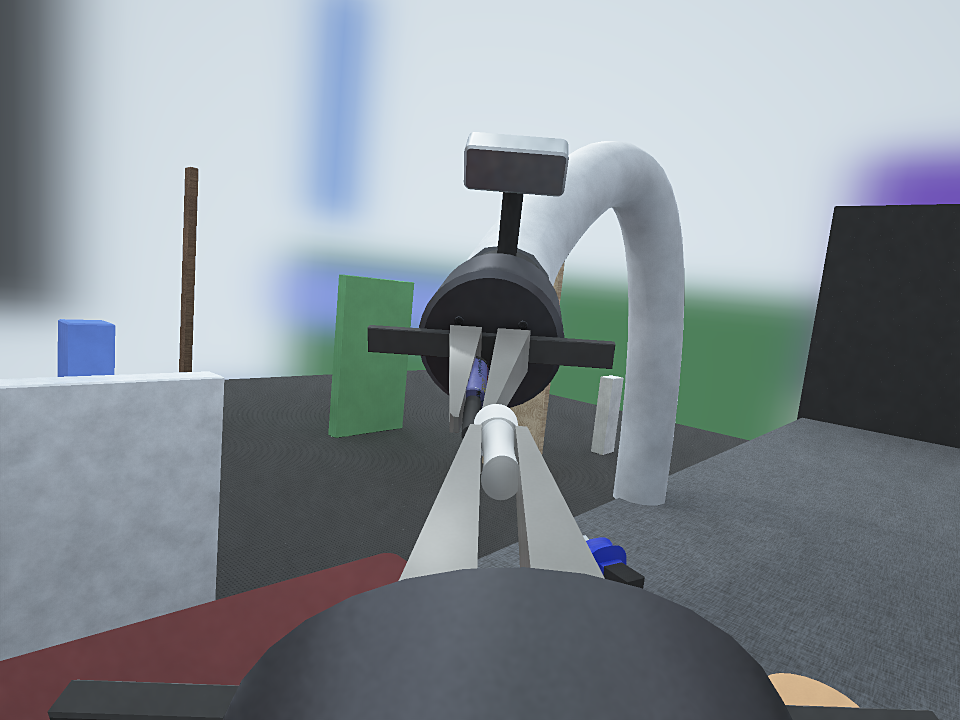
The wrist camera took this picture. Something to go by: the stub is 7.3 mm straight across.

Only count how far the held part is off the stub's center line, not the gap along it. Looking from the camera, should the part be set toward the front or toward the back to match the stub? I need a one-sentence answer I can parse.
It should be set toward the back.

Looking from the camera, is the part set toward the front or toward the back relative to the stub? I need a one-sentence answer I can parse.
It is set toward the front.

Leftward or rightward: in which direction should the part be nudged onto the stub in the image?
Leftward

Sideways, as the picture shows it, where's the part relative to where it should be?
Too far right

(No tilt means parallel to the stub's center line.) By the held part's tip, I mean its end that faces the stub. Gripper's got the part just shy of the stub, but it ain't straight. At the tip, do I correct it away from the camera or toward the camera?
Toward

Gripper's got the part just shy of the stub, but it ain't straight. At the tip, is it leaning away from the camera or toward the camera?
Away

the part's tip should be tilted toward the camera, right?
yes
